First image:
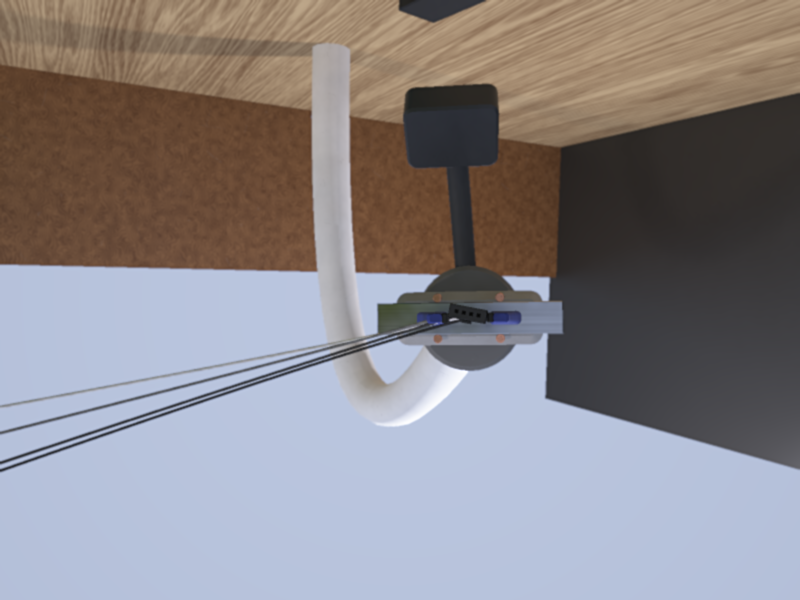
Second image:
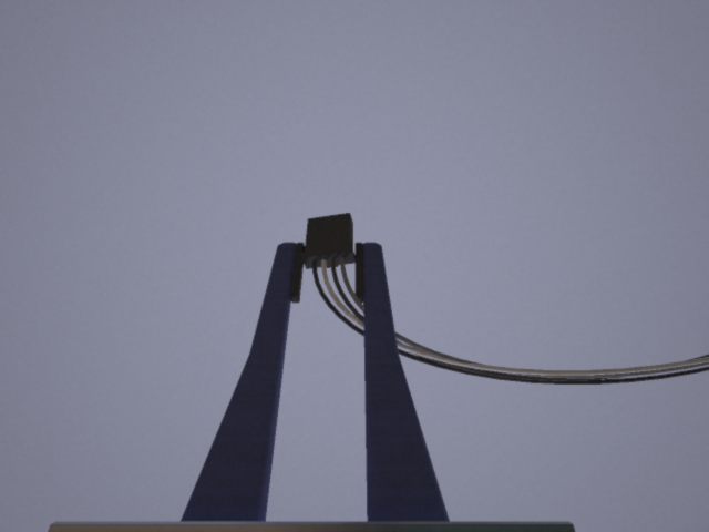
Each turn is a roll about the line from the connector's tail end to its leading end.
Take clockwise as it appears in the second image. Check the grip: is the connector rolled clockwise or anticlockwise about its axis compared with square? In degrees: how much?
11° anticlockwise

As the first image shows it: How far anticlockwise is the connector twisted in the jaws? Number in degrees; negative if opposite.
-11

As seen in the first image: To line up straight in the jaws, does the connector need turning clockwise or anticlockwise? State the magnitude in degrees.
11° anticlockwise

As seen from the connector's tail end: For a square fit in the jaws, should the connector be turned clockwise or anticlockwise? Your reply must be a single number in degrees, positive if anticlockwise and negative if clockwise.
-11
